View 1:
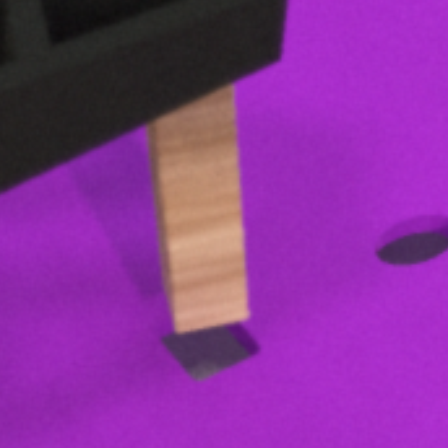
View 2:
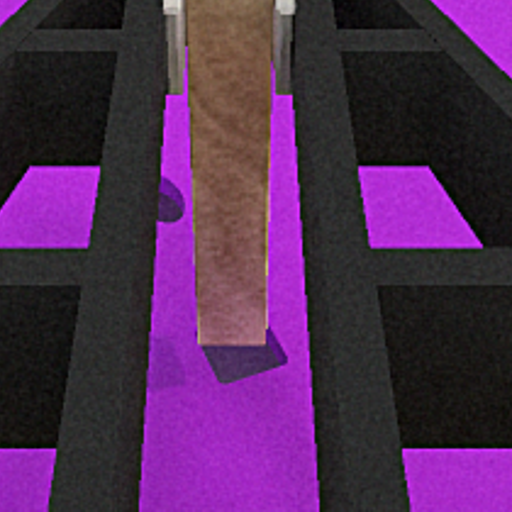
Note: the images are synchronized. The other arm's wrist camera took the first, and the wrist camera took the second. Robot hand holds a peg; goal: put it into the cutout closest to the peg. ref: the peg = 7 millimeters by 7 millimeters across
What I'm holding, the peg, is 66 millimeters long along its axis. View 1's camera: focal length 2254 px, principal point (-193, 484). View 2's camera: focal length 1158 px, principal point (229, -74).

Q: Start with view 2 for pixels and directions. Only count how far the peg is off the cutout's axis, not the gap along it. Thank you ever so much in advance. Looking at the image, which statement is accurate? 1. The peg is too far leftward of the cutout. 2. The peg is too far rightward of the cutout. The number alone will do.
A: 1
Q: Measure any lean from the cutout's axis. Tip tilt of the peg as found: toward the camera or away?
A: As found, the tip is tilted 10° away from the camera.
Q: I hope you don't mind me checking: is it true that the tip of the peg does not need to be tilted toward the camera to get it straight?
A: No
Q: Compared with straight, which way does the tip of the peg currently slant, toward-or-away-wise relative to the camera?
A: Away from the camera
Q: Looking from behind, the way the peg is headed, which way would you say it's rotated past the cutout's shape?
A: Clockwise.
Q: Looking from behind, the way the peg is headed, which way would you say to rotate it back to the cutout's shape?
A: Counterclockwise.
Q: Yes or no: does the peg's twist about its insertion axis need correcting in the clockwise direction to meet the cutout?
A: No
